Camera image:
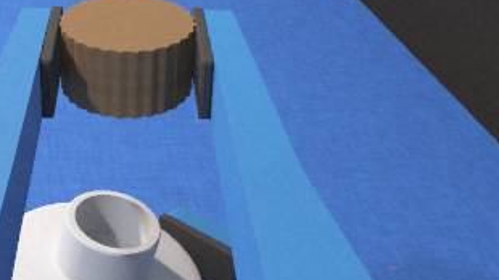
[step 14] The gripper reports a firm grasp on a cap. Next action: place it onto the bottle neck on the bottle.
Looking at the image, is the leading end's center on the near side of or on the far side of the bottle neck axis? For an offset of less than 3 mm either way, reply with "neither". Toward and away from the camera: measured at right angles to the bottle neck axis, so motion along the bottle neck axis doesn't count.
Far side
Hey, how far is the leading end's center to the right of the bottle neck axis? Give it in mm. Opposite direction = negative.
-5.2
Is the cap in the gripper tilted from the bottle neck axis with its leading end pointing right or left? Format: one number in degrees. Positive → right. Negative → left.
12
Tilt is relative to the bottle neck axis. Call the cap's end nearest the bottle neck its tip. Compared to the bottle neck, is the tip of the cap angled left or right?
Right.
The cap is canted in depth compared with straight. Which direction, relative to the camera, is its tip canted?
Away from the camera
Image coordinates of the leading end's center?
(126, 83)
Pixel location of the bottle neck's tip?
(114, 220)
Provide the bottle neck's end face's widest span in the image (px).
94 px
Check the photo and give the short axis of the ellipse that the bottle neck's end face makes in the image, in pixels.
60 px
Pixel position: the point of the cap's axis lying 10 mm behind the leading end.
(127, 41)
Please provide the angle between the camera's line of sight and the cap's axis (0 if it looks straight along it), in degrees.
60°
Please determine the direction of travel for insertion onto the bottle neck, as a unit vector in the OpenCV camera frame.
[-0.23, 0.88, 0.41]
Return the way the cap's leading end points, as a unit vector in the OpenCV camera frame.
[-0.02, 0.90, 0.44]
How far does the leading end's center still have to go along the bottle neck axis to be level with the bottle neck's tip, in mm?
31.7 mm
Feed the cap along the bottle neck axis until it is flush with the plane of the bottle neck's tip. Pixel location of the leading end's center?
(95, 203)
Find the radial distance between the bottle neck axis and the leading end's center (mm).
6.6 mm
